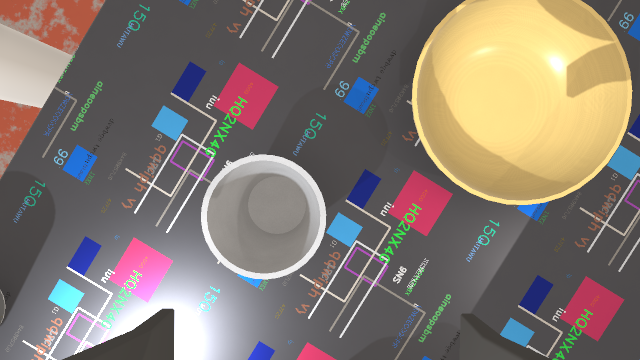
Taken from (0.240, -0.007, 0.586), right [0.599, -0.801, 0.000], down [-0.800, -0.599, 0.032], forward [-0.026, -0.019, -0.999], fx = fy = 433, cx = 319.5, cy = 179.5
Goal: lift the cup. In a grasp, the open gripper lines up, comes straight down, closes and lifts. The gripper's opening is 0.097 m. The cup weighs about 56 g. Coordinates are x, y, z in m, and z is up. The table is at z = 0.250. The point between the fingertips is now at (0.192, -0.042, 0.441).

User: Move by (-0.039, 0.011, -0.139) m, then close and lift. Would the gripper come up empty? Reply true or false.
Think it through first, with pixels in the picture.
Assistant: Open fingertips: (197, 290) and (343, 293)
Their height above the table: 0.051 m
Way in: clear.
Between the pads: nothing. They close 0.007 m to the side of it.
Answer: true
